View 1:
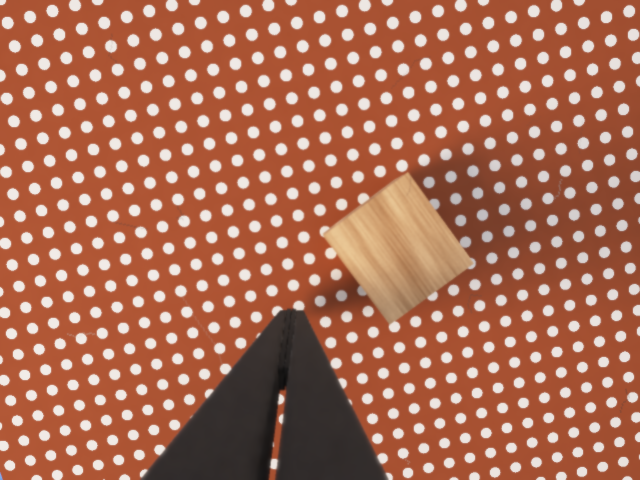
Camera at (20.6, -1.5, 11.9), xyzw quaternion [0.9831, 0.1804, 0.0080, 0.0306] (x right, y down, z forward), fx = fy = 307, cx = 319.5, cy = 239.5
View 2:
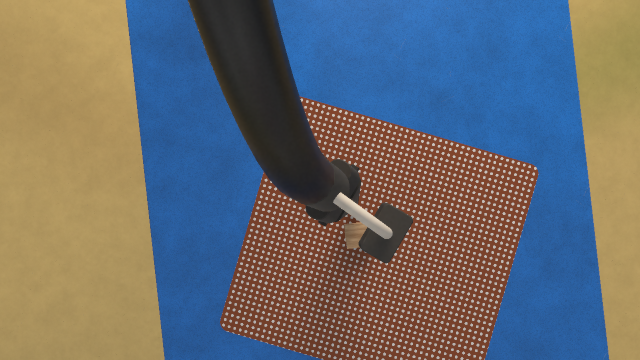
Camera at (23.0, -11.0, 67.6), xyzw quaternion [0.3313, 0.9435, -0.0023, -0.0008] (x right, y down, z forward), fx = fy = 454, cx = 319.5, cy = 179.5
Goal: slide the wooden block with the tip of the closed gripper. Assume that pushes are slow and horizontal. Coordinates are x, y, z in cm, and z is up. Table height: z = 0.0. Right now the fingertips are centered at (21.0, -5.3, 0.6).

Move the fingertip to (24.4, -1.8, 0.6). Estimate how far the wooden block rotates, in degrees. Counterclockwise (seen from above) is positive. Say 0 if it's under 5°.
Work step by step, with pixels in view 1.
The push goes from (292, 317) to (411, 262).
In view 1, it goes mostly right.
The center of mass is at (392, 247).
The push's line passes below the center of mass.
Pushing right, below the center of mass, turns it counterclockwise.
Answer: 46
